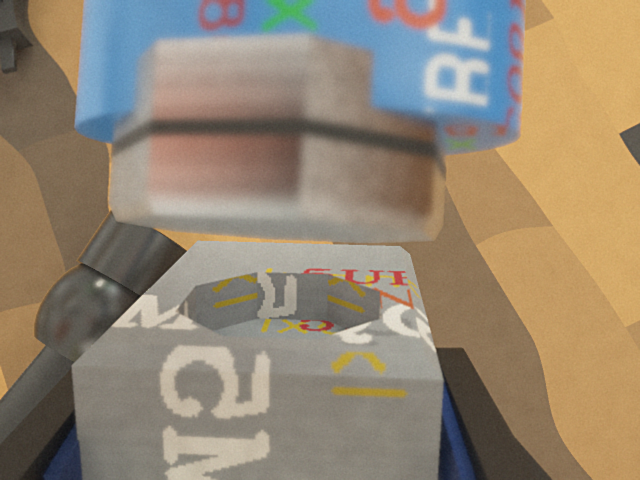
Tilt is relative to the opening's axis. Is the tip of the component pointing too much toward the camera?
Yes
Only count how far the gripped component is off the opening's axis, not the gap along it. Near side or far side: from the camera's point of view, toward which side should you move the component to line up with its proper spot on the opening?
Far side
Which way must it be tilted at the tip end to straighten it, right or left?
right
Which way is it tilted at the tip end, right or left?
left
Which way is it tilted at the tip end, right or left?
left
